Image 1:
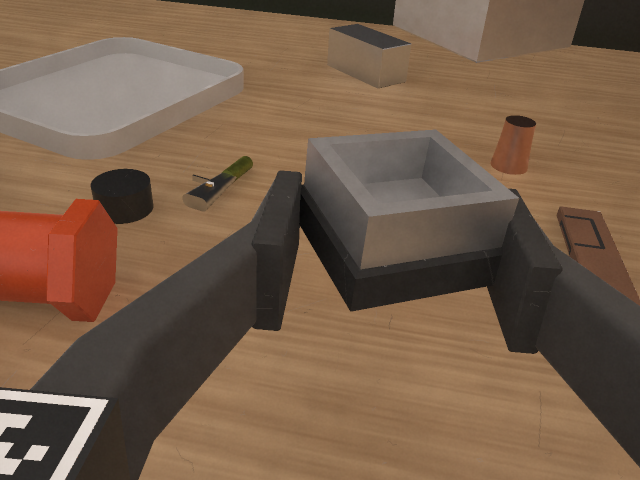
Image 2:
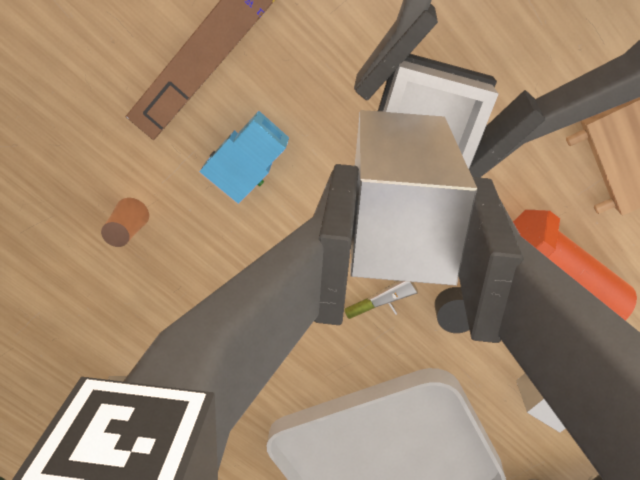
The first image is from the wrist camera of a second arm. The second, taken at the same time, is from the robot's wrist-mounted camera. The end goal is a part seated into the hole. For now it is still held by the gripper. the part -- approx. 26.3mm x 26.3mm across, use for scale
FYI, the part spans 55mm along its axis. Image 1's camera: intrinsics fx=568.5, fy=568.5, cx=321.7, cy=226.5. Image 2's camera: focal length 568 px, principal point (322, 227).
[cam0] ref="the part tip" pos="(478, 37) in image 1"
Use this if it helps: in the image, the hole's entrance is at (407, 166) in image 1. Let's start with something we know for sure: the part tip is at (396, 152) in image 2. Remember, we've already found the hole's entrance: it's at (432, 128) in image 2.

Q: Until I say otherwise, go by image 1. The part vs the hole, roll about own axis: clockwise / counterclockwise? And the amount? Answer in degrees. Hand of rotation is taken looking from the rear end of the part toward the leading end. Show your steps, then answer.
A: Across its leading end, its midline runs from (439, 22) to (523, 55)
Matched to the hole, that would run from (448, 21) to (515, 56)
So it's rolled about 10° counterclockwise
Answer: Counterclockwise, 10 degrees
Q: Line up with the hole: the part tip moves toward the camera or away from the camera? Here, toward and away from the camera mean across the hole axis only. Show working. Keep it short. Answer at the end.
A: Image 1: leading end at (478, 37), hole at (407, 166)
Image 2: leading end at (396, 152), hole at (432, 128)
Let g be the gap along the axis, d the offset away from image 1's camera, and s the offset to the right in image 1
s ≈ 9.1 mm
In image 1 it looks 29.4 mm out along the axis: 0.9 g + 0.44 d - 0.02 s = 29.4
In image 2 it looks -12.6 mm across the axis (right is positive): -0.92 d - 0.39 s = -12.6
Solving: g = 28.1 mm, d = 9.8 mm
Answer: Toward
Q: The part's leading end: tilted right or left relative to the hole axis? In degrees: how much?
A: Right, 2 degrees
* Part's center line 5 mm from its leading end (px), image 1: (483, 13)
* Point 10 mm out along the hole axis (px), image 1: (415, 125)
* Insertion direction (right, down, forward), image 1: [-0.09, 0.83, 0.55]
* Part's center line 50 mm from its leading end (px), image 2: (409, 225)
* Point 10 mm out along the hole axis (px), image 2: (434, 136)
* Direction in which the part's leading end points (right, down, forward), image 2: [0.06, -0.47, 0.88]
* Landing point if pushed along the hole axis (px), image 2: (395, 126)
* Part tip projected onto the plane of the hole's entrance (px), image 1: (450, 156)
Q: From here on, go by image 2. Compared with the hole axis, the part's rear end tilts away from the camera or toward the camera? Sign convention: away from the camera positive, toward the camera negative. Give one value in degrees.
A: 1
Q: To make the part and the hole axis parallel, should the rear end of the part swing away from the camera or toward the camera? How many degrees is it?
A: Toward, 1 degree
